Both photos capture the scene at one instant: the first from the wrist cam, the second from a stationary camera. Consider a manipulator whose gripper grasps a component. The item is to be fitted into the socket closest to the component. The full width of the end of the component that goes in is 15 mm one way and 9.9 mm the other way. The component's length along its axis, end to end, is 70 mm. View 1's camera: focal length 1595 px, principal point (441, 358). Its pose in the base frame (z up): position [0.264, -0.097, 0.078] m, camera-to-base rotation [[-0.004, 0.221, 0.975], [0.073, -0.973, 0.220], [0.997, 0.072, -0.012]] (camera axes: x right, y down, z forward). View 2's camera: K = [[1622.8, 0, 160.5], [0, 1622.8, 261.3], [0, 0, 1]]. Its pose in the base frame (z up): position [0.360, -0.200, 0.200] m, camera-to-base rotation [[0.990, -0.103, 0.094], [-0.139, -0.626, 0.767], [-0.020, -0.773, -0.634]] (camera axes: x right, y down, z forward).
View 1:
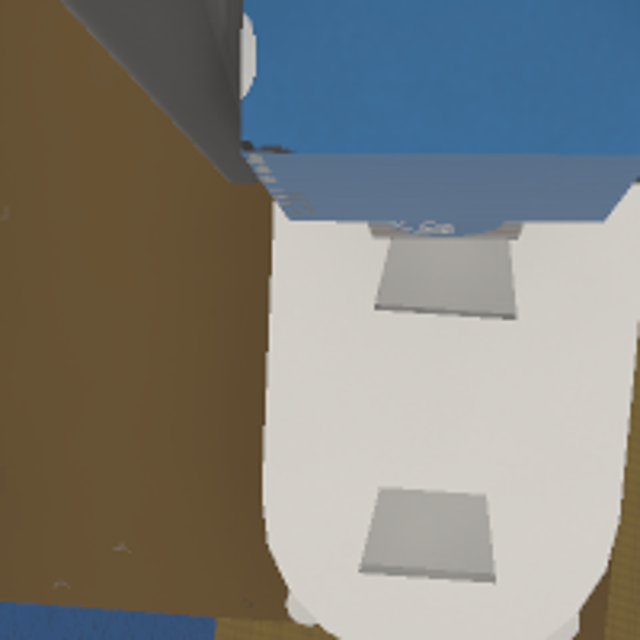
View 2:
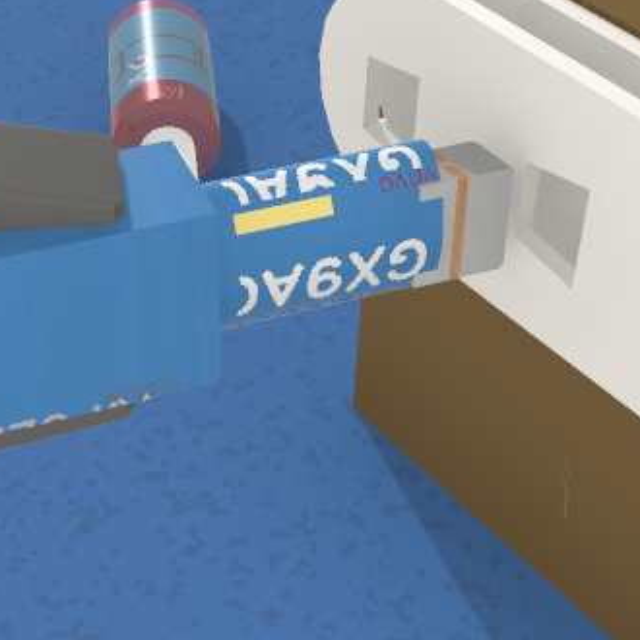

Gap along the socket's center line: 2 mm
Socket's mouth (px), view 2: (550, 219)
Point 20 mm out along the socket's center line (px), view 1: (443, 306)
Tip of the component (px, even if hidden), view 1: (445, 192)
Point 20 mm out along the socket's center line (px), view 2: (427, 281)
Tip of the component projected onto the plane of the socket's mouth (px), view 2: (502, 192)

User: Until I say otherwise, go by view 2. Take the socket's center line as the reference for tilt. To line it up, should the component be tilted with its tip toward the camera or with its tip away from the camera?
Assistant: Tilt it 11° with its tip away from the camera.

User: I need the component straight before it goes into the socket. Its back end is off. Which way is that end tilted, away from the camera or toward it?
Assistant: Away from the camera.

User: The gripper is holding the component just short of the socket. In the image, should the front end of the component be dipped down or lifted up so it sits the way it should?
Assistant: up

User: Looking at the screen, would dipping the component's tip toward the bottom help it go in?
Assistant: No
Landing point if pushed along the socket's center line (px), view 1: (446, 189)

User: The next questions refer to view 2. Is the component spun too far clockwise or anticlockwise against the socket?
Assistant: anticlockwise
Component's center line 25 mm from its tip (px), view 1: (446, 149)
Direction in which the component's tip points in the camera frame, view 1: [0.00, 0.05, 1.00]

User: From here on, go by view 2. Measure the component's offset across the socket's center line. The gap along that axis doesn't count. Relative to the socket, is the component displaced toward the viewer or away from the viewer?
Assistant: Away from the viewer

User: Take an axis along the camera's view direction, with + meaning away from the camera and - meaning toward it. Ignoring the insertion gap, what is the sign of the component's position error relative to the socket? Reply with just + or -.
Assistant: +
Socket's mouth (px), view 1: (448, 267)
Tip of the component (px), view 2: (491, 197)
